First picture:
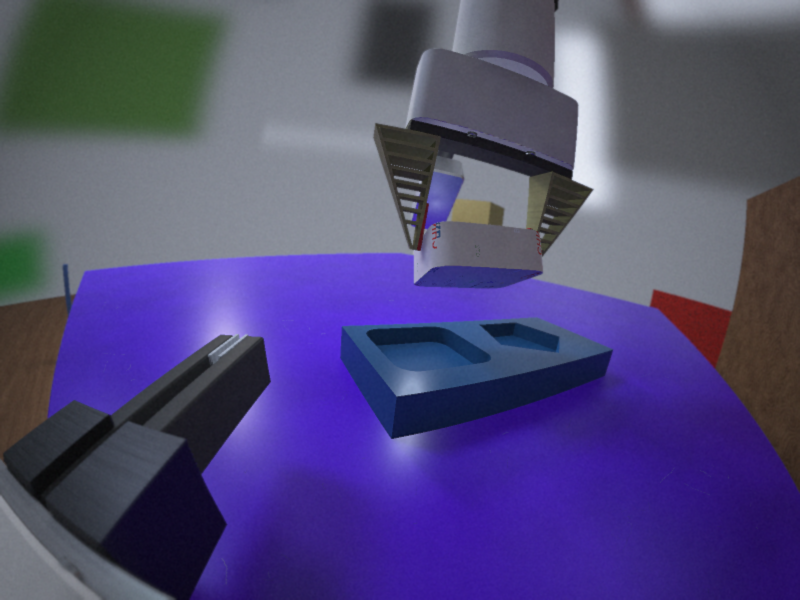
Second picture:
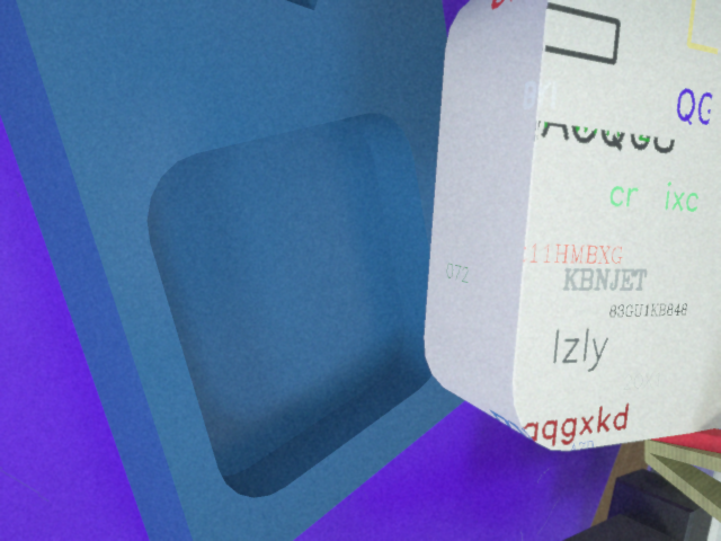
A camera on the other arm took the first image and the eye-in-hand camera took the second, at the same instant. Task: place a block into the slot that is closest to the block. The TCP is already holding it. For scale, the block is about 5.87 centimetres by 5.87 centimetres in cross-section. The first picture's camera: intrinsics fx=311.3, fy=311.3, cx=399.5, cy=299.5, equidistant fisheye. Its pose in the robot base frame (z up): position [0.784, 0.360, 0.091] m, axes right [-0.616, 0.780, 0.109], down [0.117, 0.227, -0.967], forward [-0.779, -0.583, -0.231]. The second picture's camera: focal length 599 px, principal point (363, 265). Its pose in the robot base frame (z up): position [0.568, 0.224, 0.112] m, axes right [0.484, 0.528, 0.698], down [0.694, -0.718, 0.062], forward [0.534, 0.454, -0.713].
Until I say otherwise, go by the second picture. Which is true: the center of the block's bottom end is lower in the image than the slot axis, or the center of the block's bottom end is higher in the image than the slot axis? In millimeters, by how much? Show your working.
Leading end at (593, 208), slot at (328, 292)
Gap along the axis ≈ 45.0 mm
Pushed straight in, it lands at (388, 209)
Its miss has a component of 86.9 px up in the image
Scale that way ≈ 4.9 px/mm
Offset = 86.9 / 4.9 = 17.7 mm
Answer: Higher, 17.7 mm
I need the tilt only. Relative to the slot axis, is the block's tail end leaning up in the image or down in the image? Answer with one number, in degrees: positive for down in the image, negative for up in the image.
4
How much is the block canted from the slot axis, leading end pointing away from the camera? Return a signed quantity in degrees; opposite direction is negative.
21
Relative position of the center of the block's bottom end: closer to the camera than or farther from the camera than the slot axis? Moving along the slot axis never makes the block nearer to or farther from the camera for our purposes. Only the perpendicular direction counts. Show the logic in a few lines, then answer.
The second picture: leading end at (593, 208), slot at (328, 292)
The first picture: leading end at (474, 279), slot at (426, 344)
Let g be the gap along the axis, d the offset away from the second picture's camera, and s the offset downward in the second picture
s ≈ -17.7 mm
In the second picture it looks 39.9 mm out along the axis: 0.66 g + 0.74 d + 0.09 s = 39.9
In the first picture it looks 37.9 mm out along the axis: 0.93 g - 0.35 d - 0.07 s = 37.9
Solving: g = 45.3 mm, d = 15.7 mm
Answer: Farther
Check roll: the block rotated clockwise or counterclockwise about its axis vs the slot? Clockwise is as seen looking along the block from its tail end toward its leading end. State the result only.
Clockwise
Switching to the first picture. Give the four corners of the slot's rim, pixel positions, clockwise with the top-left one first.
(361, 329), (442, 325), (499, 360), (402, 373)
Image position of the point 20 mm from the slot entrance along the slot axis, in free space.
(431, 313)
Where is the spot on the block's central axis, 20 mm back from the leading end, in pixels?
(472, 243)
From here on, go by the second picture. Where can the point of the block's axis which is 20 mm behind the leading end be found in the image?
(709, 213)
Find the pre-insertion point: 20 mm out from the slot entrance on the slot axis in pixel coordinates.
(404, 304)
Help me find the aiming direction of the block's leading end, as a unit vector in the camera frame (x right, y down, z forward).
[-0.40, -0.12, 0.91]
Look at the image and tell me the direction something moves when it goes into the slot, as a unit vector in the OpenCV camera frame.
[-0.70, -0.06, 0.71]
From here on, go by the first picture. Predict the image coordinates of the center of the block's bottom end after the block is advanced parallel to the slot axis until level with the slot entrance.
(461, 356)
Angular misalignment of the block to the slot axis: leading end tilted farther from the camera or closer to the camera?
Closer
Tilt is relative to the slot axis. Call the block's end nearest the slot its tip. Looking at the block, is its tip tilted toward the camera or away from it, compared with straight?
toward
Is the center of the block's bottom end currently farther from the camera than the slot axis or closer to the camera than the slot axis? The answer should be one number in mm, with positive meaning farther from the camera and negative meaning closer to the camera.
-10.3
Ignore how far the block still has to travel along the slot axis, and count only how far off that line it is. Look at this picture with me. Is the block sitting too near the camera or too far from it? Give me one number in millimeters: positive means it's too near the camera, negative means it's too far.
+10.3 mm
